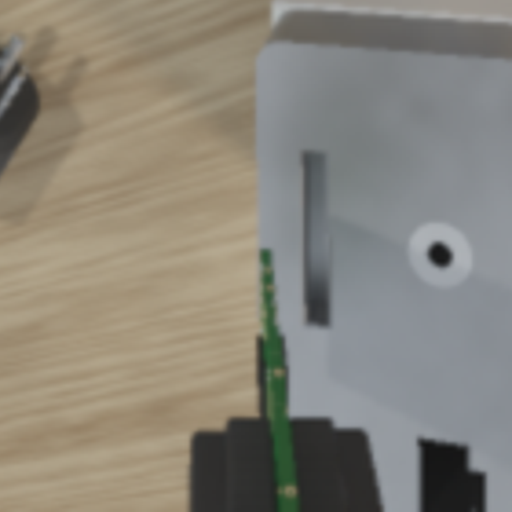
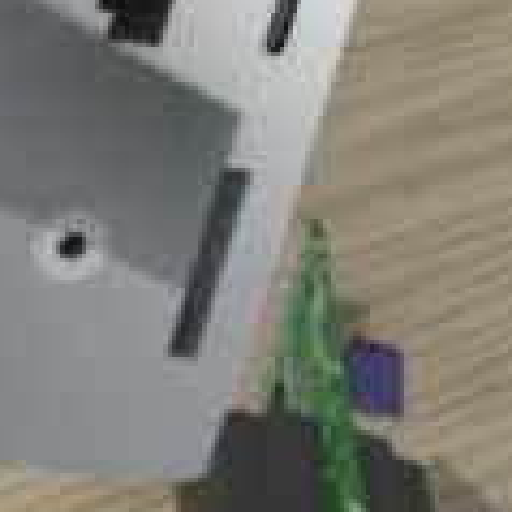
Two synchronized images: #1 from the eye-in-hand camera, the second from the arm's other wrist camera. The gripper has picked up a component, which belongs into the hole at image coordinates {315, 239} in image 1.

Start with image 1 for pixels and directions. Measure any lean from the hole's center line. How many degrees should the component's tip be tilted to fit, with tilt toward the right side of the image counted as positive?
14°

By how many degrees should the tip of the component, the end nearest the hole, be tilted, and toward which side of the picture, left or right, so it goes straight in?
14° to the right

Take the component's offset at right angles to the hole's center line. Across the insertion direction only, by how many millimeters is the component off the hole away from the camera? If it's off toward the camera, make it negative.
+6.4 mm

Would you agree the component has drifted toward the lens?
No
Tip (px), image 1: (266, 332)
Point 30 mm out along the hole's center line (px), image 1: (282, 374)
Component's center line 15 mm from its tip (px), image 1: (273, 417)
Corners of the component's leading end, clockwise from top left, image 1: (259, 247), (271, 246), (273, 419), (261, 419)
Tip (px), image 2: (287, 316)
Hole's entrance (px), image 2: (209, 264)
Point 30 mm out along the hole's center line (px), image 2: (271, 472)
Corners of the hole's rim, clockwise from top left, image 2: (224, 167), (251, 171), (194, 360), (167, 357)
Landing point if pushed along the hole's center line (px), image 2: (255, 230)
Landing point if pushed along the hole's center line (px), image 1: (284, 270)
